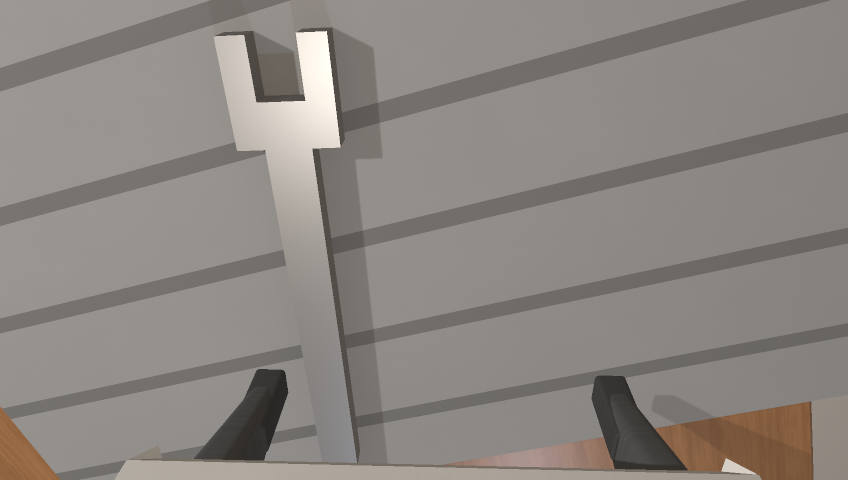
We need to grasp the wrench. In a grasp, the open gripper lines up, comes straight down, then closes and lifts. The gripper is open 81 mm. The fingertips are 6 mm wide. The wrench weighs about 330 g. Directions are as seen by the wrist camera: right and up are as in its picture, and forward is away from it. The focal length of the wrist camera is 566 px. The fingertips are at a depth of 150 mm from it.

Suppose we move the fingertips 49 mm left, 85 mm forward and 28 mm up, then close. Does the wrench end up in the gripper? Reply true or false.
true

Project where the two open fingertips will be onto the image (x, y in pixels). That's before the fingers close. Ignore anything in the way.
[218, 263] and [412, 265]

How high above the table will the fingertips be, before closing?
6 mm

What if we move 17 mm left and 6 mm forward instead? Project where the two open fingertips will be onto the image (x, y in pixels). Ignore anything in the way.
[230, 376] and [523, 381]

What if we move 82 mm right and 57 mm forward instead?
[546, 342] and [770, 346]

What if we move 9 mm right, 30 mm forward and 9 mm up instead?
[339, 330] and [593, 334]

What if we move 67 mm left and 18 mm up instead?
[36, 314] and [338, 319]

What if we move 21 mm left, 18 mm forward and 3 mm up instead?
[233, 355] and [504, 360]

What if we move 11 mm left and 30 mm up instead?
[245, 271] and [550, 275]
